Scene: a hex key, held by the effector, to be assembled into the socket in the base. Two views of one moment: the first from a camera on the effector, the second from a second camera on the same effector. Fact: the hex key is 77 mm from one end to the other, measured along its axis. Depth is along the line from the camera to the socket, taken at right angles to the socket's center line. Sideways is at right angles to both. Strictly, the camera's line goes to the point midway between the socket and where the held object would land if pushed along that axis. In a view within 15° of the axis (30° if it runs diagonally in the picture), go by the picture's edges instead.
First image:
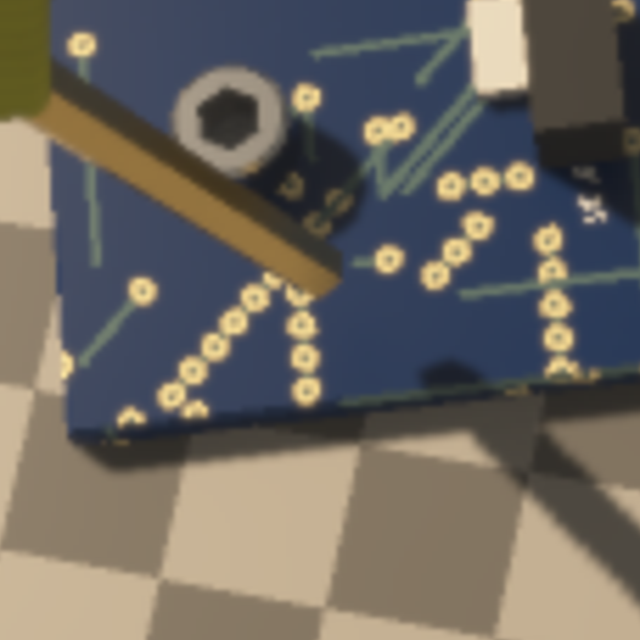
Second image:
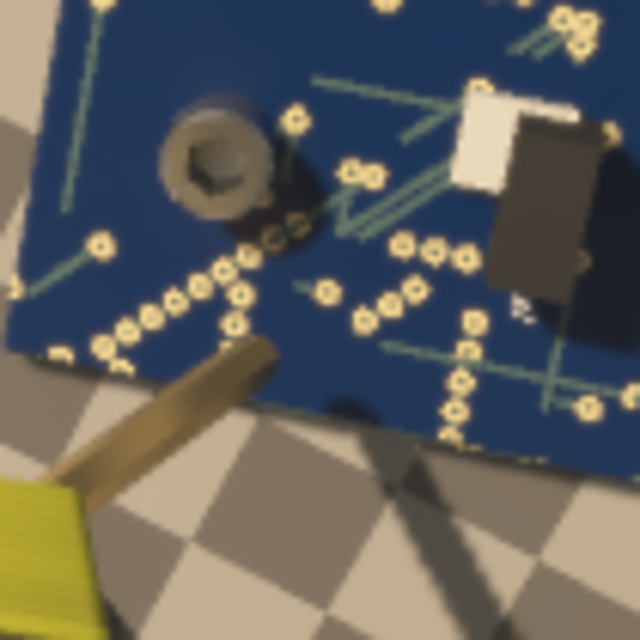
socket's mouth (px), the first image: (228, 118)
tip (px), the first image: (319, 271)
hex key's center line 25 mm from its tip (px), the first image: (113, 139)
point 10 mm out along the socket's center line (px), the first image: (197, 52)
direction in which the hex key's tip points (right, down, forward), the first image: [0.44, 0.11, 0.89]
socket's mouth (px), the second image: (215, 166)
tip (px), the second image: (256, 358)
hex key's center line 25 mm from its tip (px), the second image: (90, 478)
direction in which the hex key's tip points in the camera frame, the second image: [0.45, -0.22, 0.87]
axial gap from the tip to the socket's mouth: 2.5 mm
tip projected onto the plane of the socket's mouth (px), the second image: (260, 345)
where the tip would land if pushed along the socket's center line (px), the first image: (325, 285)
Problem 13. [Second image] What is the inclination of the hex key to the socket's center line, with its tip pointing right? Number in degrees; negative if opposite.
14.5
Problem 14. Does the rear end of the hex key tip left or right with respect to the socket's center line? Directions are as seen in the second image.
left
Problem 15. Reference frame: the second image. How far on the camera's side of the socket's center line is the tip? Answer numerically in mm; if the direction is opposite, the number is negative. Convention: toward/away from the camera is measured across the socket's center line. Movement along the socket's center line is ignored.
-9.5
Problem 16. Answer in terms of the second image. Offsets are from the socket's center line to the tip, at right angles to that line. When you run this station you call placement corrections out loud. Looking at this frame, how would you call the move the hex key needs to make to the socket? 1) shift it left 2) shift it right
1
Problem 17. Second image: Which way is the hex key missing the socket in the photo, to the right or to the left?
It's missing it to the right.
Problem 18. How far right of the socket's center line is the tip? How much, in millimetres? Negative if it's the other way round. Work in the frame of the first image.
1.0
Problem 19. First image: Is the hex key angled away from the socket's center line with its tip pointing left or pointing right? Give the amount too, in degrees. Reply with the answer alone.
right, 14.2°
